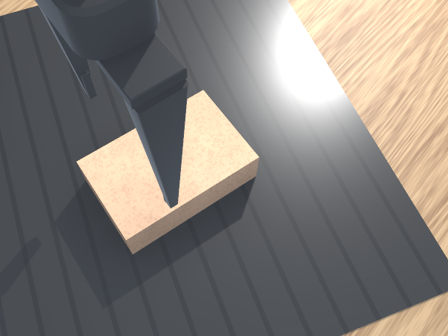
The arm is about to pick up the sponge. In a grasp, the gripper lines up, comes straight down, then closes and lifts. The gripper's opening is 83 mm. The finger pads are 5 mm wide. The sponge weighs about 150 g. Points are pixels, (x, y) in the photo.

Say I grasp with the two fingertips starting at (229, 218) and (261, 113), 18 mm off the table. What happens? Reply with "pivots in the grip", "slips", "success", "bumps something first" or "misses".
slips
